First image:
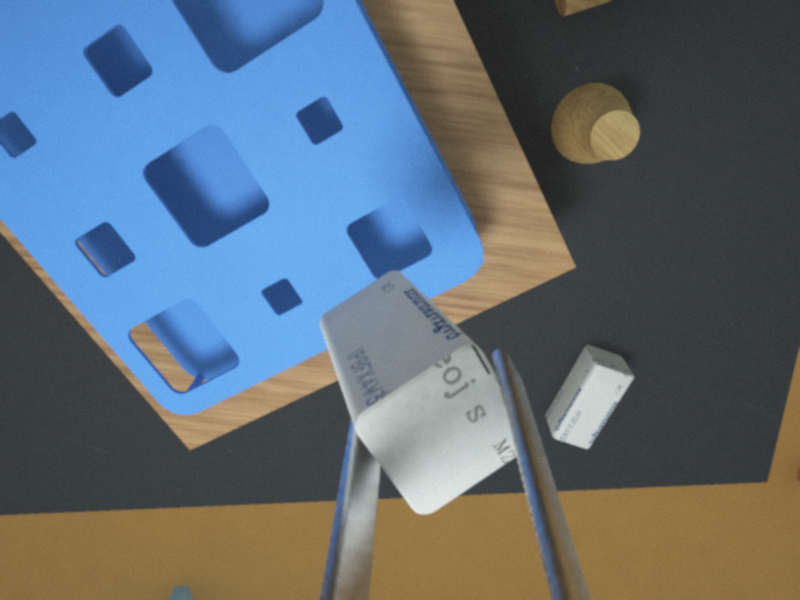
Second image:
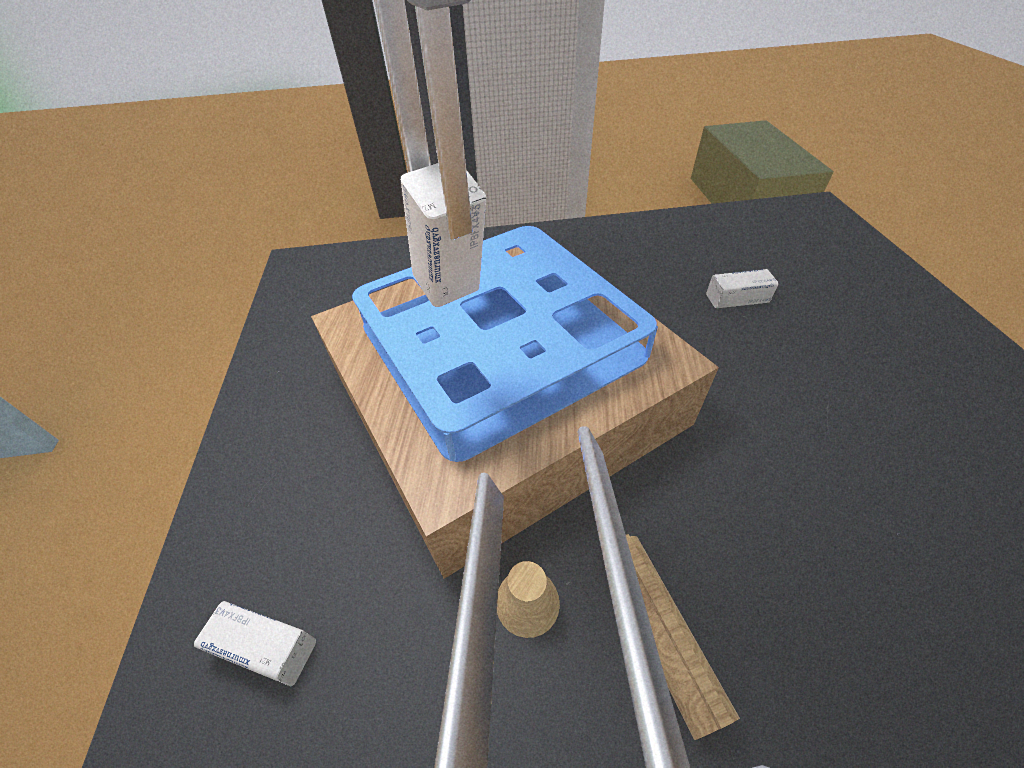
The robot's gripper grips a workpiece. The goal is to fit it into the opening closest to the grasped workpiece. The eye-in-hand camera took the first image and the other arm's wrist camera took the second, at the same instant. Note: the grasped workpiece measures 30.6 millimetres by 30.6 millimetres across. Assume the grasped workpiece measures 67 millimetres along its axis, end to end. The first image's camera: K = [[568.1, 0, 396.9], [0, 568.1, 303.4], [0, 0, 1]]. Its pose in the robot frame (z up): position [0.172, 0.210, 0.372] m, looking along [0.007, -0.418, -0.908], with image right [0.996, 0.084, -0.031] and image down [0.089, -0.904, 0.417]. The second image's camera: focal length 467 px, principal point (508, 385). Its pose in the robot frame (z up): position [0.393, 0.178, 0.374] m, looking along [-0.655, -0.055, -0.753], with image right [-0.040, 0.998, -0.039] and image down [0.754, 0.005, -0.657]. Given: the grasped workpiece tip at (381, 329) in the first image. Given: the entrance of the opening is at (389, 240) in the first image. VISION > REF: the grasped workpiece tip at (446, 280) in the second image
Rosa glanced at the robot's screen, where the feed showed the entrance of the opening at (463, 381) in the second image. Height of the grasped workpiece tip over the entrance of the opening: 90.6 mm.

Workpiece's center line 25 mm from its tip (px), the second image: (445, 250)
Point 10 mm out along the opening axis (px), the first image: (388, 247)
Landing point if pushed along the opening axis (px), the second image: (463, 382)
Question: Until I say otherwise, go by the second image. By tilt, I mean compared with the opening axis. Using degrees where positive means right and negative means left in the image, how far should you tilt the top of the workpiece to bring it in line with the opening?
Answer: -5°
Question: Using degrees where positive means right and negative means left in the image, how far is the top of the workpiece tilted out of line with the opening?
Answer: 5°
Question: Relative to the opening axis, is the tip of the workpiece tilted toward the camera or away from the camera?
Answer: Away
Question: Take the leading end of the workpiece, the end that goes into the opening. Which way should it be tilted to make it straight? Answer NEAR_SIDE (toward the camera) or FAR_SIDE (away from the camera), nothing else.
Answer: NEAR_SIDE
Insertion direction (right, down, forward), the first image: [0.03, -0.42, 0.91]
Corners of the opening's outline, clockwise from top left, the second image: (434, 377), (472, 360), (493, 386), (454, 405)
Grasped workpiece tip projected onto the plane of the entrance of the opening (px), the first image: (392, 240)
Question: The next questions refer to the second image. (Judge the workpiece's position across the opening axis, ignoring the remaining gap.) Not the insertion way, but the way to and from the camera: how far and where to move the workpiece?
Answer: 1.1 mm farther from the camera
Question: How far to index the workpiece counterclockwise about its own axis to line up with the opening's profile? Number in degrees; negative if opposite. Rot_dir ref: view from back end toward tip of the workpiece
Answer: 0
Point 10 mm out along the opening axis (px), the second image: (462, 372)
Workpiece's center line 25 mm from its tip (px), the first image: (399, 359)
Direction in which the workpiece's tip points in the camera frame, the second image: [-0.10, 0.44, 0.89]
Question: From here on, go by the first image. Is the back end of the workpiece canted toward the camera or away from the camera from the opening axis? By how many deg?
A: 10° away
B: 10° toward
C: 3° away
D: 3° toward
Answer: B
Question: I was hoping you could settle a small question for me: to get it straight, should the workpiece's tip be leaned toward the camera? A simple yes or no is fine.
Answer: Yes
